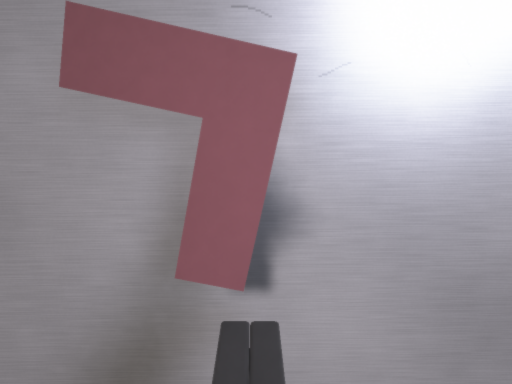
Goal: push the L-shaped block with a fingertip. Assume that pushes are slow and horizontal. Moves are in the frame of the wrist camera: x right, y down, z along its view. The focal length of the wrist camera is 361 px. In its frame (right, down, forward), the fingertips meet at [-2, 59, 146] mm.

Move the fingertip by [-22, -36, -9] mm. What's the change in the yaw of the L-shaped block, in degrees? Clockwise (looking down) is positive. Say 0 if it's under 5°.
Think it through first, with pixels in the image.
The push goes from [249, 336] to [192, 252].
In the image, it goes mostly up.
The center of mass is at [205, 132].
The push's line passes left of the center of mass.
Pushing up, left of the center of mass, turns it clockwise.
Answer: 7
